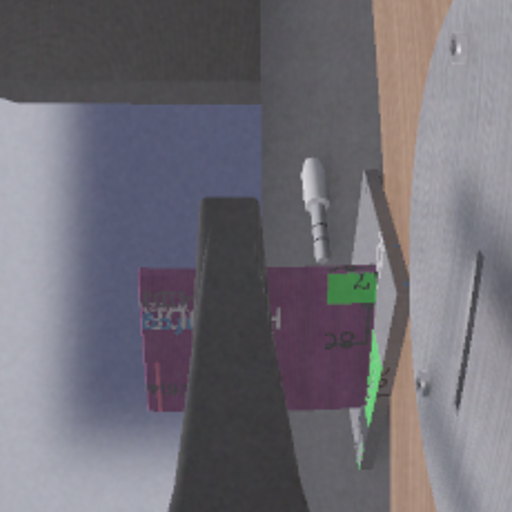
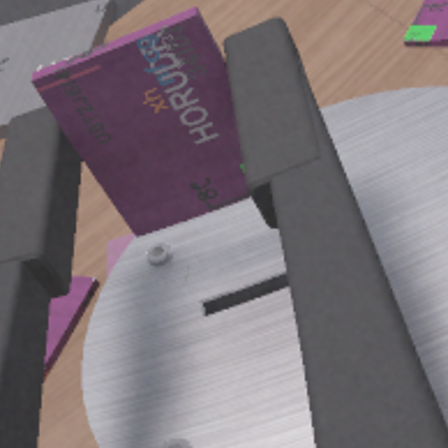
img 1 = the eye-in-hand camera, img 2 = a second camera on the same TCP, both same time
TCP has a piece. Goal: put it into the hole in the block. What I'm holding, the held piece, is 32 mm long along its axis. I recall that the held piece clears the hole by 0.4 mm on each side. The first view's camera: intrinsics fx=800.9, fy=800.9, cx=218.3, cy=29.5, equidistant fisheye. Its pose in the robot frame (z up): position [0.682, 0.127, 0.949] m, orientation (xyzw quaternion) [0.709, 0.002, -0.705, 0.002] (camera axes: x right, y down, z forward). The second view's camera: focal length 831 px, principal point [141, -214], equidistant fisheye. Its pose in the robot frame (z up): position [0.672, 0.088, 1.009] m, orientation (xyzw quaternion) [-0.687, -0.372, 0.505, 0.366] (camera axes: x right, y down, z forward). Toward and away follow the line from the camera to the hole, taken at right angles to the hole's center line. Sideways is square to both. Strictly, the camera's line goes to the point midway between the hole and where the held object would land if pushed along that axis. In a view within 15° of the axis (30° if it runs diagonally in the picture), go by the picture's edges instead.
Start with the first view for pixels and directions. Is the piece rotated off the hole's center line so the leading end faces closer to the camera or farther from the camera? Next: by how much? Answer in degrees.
2 degrees closer

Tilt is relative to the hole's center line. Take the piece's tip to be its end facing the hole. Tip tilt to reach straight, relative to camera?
2° away from the camera.

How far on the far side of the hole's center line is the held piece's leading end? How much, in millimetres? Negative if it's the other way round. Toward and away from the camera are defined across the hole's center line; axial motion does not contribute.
10

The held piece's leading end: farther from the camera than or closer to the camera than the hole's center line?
Farther

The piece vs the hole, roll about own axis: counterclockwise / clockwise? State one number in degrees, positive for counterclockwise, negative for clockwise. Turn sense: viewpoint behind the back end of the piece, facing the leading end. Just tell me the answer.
-2

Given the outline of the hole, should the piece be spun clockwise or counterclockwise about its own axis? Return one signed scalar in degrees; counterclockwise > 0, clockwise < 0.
2
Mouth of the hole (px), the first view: [467, 335]
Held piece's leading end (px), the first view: [371, 339]
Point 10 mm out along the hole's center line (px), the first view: [393, 340]
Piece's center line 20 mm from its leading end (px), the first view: [229, 343]
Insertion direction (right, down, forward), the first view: [1.00, 0.00, 0.01]
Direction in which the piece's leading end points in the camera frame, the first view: [1.00, -0.01, -0.02]
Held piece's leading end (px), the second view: [211, 208]
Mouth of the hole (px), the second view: [282, 279]
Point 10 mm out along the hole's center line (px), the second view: [258, 239]
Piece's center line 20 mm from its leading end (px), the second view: [152, 111]
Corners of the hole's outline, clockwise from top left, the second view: [202, 301], [360, 240], [365, 254], [204, 315]
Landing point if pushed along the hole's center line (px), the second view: [238, 252]
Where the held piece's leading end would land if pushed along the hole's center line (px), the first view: [445, 335]

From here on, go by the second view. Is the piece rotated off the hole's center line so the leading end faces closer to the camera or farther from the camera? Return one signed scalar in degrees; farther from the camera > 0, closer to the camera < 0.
-2

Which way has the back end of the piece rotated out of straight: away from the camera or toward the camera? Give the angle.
Away from the camera, 2°
